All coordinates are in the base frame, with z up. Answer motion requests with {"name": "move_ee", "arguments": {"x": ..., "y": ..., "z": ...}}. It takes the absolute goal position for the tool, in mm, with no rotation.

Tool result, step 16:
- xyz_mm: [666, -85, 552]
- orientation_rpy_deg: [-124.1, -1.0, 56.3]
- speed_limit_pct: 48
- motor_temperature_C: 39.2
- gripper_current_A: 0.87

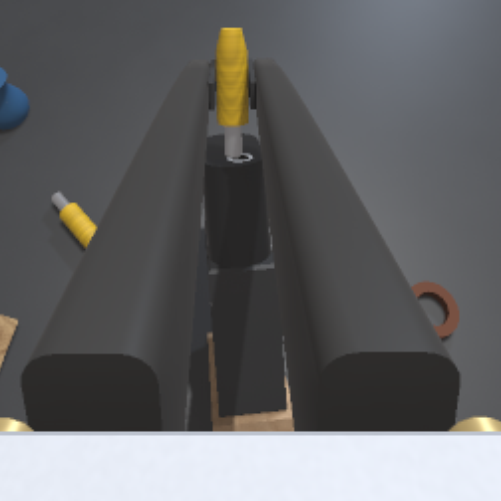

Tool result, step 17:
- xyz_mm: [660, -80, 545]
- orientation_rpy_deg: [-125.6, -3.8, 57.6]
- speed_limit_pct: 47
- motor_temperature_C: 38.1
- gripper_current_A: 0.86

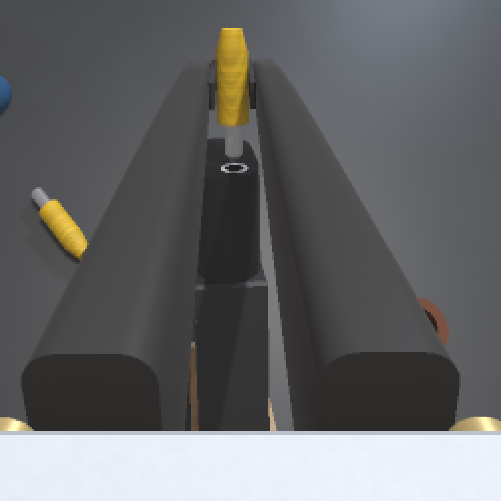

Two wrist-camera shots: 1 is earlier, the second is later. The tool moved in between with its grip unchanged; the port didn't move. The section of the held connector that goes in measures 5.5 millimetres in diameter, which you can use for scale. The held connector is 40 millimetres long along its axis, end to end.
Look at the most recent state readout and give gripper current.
0.86 A
